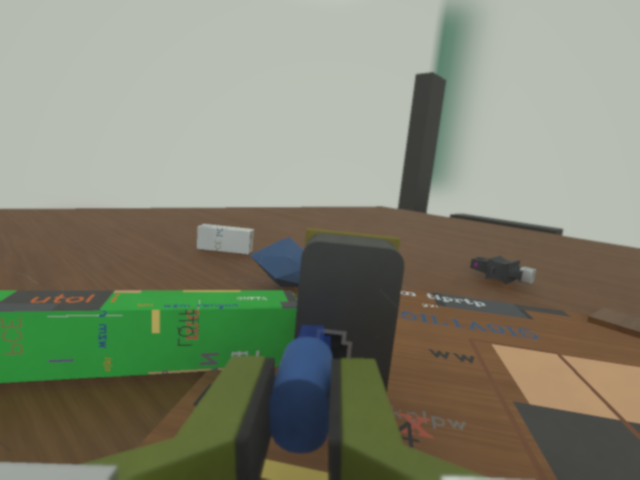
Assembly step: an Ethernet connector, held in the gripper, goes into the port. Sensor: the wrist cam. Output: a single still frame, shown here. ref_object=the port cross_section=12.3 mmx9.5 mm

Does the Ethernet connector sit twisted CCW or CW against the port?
It sits twisted 5° CCW.
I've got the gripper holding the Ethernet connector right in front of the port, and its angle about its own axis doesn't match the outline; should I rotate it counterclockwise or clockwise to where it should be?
Rotate it 5° clockwise.
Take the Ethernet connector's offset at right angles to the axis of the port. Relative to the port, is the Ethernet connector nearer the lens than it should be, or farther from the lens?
Nearer
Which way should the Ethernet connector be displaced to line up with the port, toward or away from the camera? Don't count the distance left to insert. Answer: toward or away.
away
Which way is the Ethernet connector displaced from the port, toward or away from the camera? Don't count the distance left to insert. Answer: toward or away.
toward
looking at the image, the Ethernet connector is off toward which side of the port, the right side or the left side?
the left side
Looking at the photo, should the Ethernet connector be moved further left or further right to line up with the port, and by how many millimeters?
Further right, 5.7 mm
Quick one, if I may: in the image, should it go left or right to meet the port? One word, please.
right
